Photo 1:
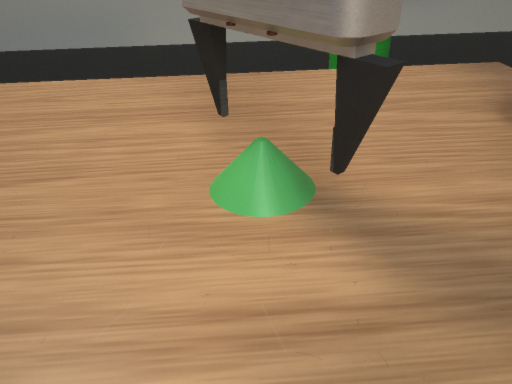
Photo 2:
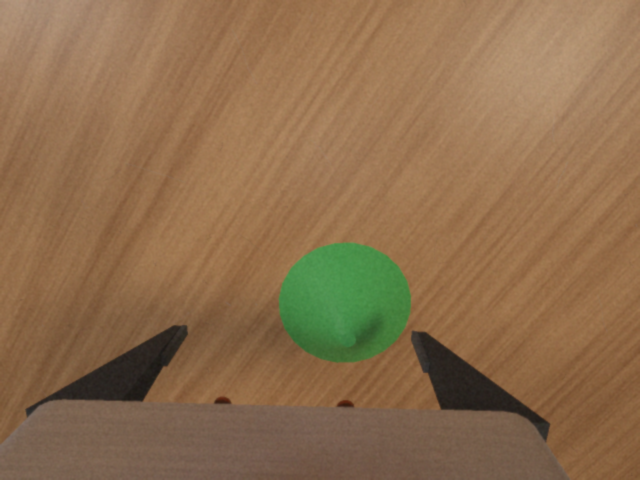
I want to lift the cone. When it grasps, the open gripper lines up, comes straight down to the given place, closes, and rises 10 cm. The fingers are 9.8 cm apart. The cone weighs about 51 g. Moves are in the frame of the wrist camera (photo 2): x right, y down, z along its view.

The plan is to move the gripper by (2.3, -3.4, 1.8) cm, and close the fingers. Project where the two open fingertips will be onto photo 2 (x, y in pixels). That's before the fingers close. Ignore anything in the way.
(247, 250) and (449, 255)

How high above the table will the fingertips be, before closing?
1.9 cm

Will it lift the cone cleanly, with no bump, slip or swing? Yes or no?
No
